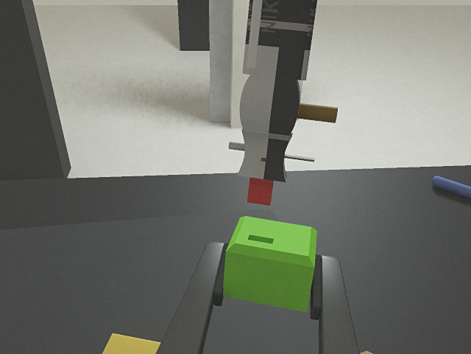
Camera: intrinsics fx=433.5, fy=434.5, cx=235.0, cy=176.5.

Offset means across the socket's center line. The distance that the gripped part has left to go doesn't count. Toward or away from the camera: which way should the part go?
Toward the camera
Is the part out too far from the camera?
Yes
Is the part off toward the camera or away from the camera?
away from the camera
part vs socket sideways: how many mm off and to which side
1.6 mm, left
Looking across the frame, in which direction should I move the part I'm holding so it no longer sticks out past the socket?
To the right.
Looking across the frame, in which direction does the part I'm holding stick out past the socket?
To the left.
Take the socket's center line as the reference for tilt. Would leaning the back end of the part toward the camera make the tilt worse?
No
